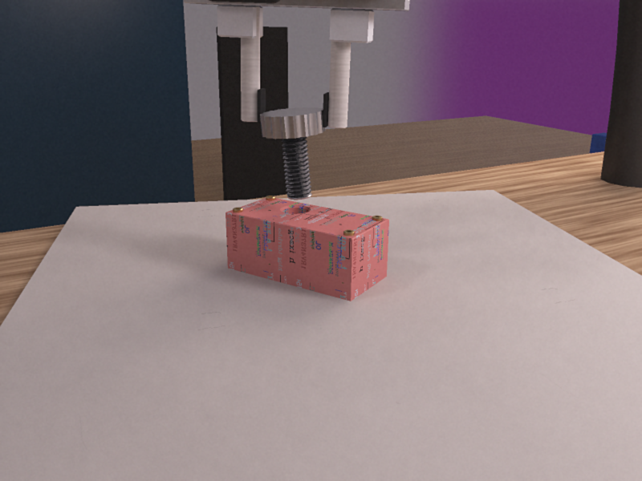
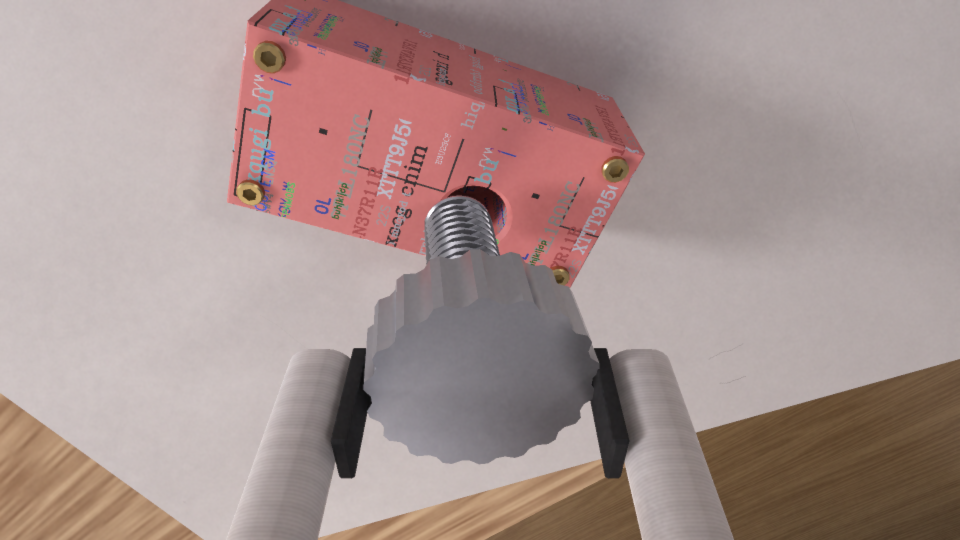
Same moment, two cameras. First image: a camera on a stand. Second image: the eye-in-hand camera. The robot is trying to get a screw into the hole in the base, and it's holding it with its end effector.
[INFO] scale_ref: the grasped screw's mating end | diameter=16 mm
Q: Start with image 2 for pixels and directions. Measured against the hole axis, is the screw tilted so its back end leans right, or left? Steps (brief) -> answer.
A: Tip at [457, 223]
50 mm back along its center line: [481, 379]
If it were straight, that would be at [456, 383]
The difference has a component of 25.6 px right
At about 6.02 px/mm, that's 25.6 / 6.02 = 4.3 mm
Its back end leans asin(4.3 / 50) = 5° that way, so its tip points left
Answer: right

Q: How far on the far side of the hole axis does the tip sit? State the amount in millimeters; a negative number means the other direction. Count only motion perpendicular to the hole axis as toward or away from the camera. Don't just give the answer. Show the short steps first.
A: Image 2: tip at [457, 223], hole at [473, 218]
Image 1: tip at [299, 196], hole at [295, 209]
Let g be the gap along the axis, d the offset away from image 2's camera, and s the offset to the right in image 2
s ≈ -3.9 mm
In image 2 it looks 1.2 mm out along the axis: 0.52 g + 0.85 d + 0.02 s = 1.2
In image 1 it looks 7.9 mm out along the axis: 0.96 g + 0.27 d + 0.08 s = 7.9
Solving: g = 9.8 mm, d = -4.5 mm
Answer: -4.5
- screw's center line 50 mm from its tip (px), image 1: [292, 116]
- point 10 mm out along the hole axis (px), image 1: [295, 194]
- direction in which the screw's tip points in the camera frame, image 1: [0.08, 0.94, 0.32]
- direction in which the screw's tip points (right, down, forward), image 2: [-0.11, -0.58, 0.81]
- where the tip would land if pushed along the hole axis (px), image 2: [457, 202]
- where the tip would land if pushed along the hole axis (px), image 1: [299, 211]
